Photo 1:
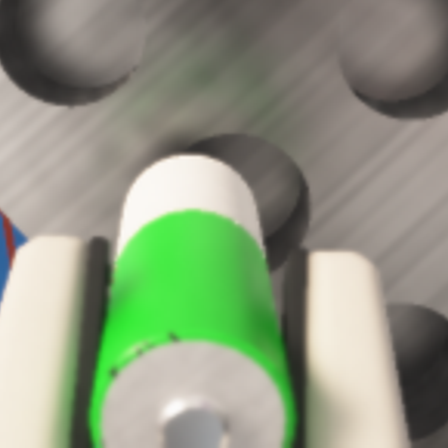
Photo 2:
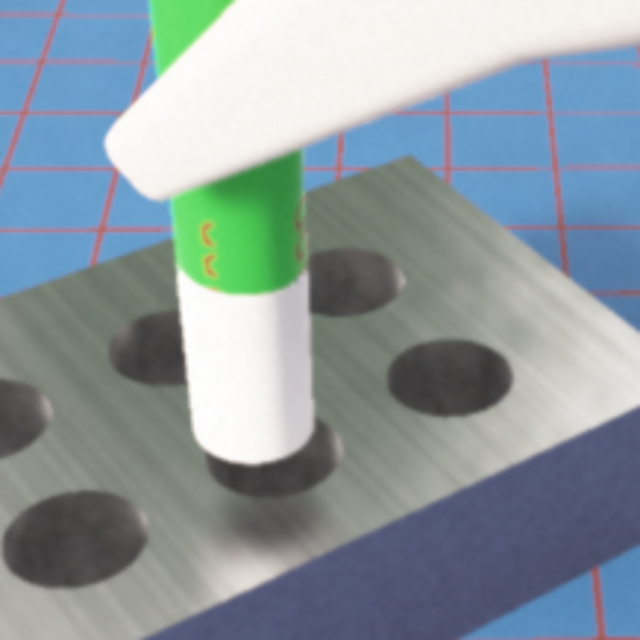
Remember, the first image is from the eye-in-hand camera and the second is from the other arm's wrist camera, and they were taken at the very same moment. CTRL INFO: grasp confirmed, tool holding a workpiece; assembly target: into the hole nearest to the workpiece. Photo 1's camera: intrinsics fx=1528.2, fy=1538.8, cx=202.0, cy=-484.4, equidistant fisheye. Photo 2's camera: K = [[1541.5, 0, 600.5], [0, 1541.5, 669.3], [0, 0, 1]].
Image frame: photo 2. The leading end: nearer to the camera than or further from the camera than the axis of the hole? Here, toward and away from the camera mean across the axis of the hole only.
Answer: Nearer
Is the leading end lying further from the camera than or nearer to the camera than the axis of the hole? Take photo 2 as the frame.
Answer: Nearer
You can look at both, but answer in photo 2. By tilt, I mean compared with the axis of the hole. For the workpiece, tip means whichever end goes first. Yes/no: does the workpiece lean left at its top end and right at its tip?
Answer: no
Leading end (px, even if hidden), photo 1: (190, 217)
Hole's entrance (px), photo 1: (233, 208)
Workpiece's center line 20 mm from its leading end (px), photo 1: (191, 291)
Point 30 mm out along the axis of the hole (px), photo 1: (238, 291)
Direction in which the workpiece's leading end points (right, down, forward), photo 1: [-0.01, 0.20, 0.98]
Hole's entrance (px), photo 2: (273, 452)
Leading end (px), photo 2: (254, 427)
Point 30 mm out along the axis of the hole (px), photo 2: (230, 168)
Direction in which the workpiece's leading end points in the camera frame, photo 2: [-0.11, 0.67, 0.73]
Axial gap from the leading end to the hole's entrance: 6 mm
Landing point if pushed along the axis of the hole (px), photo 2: (262, 476)
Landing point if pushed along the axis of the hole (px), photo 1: (191, 204)
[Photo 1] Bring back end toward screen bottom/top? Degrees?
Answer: Toward screen top, 3.9°
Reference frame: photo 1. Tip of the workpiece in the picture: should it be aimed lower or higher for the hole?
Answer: lower
